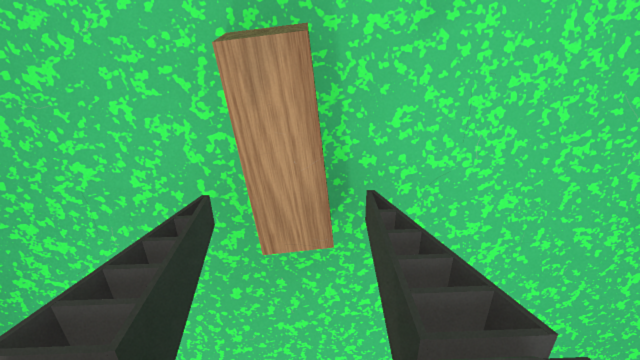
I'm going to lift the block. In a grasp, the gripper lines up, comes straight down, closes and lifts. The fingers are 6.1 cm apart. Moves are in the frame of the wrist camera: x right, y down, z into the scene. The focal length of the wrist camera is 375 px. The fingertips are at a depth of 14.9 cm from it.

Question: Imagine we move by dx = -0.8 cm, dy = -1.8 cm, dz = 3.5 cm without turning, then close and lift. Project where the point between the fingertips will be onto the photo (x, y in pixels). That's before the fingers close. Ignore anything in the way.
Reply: (278, 164)

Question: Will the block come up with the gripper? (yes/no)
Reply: no

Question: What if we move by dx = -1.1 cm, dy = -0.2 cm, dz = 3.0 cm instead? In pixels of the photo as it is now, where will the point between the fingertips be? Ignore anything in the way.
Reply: (271, 197)

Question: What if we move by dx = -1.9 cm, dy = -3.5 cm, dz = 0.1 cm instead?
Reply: (241, 119)
